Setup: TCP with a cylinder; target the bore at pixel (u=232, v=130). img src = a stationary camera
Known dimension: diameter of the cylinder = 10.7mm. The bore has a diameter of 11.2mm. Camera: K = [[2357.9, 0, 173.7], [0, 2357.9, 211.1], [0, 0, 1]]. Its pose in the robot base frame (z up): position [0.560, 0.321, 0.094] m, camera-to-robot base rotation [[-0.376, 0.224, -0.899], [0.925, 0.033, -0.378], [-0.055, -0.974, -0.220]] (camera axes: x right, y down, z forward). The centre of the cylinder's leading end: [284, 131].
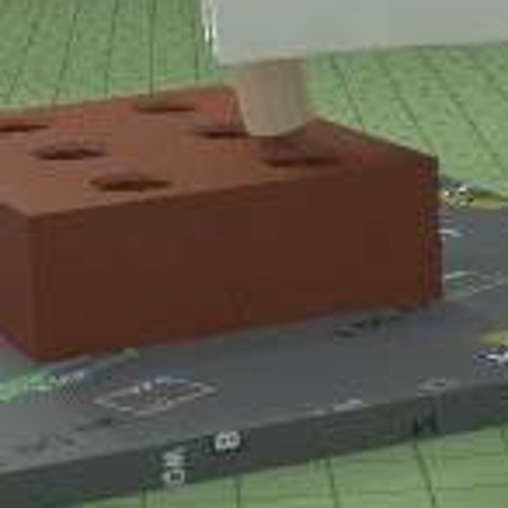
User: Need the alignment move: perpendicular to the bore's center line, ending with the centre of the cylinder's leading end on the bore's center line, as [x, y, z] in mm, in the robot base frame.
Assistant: [-5.4, -10.5, 0.0]
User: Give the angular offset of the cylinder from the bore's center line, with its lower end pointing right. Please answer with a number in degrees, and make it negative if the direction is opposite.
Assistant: 12
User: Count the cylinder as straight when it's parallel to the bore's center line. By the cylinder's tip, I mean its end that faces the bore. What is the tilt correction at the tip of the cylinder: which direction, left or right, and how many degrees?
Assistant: Left, 12°
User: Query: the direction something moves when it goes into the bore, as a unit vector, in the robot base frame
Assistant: [0.00, 0.00, -1.00]
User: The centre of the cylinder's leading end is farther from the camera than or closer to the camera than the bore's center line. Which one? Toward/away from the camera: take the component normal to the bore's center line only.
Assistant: closer
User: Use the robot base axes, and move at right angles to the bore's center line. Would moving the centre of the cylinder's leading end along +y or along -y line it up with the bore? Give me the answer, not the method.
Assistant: -y
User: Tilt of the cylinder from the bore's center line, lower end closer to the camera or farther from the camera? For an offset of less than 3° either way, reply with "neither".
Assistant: farther
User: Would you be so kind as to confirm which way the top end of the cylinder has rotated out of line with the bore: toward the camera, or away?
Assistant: Toward
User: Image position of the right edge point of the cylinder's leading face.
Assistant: [307, 125]
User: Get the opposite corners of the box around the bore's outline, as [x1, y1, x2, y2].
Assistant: [195, 123, 268, 137]
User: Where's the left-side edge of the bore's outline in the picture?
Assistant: [195, 132]
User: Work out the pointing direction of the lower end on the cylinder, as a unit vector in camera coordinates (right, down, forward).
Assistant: [0.27, 0.90, 0.35]
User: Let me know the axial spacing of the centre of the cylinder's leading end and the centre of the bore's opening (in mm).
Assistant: 1 mm
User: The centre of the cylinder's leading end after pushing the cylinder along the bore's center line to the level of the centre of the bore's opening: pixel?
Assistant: [284, 138]
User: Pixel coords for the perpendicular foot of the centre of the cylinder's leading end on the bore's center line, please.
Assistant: [231, 123]
